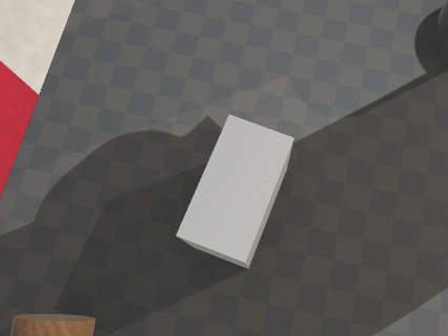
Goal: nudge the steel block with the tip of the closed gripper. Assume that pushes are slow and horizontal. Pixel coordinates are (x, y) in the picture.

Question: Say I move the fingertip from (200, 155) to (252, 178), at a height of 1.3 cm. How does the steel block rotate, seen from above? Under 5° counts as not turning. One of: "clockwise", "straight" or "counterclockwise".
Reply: clockwise

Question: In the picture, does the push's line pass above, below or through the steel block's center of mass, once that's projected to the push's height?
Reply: Above it

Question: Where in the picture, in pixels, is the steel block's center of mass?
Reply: (239, 198)

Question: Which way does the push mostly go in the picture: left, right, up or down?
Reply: right
